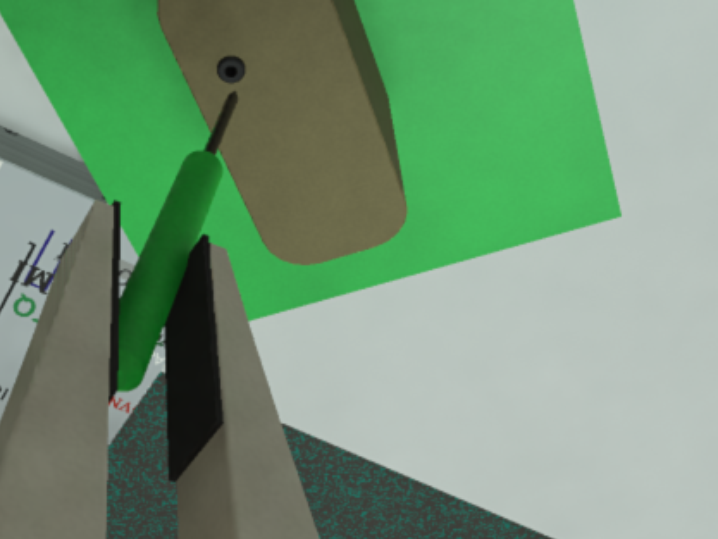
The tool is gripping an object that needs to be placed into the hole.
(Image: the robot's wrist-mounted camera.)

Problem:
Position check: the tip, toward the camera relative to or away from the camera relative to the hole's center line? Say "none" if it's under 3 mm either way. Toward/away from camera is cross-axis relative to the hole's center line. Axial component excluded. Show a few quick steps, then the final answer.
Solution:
Tip at (235, 91), hole at (230, 71)
Gap along the axis ≈ 10.0 mm
Pushed straight in, it lands at (236, 63)
Its miss has a component of 8.1 px toward the camera
Scale that way ≈ 5.03 px/mm
Offset = 8.1 / 5.03 = 1.6 mm
So: none
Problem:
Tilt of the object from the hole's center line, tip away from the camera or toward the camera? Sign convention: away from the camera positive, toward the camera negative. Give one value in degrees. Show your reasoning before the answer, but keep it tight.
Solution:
Tip at (235, 91)
50 mm back along its center line: (171, 242)
If it were straight, that would be at (225, 273)
The difference has a component of 24.4 px toward the camera
At about 5.86 px/mm, that's 24.4 / 5.86 = 4.2 mm
Its rear end leans asin(4.2 / 50) = 5° that way, so its tip points away from the camera
So: 5
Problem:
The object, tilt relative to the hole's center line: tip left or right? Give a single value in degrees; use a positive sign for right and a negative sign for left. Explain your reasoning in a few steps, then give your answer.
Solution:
Tip at (235, 91)
50 mm back along its center line: (171, 242)
If it were straight, that would be at (225, 273)
The difference has a component of 56.2 px left
At about 7.43 px/mm, that's 56.2 / 7.43 = 7.6 mm
Its rear end leans asin(7.6 / 50) = 9° that way, so its tip points right
So: 9
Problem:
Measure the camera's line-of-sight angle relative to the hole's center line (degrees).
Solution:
28
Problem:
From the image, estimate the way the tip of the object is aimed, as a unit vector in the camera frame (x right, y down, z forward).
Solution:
[0.21, -0.55, 0.81]
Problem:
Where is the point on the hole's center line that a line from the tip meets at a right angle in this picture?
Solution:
(229, 99)
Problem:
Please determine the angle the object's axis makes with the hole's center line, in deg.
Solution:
10
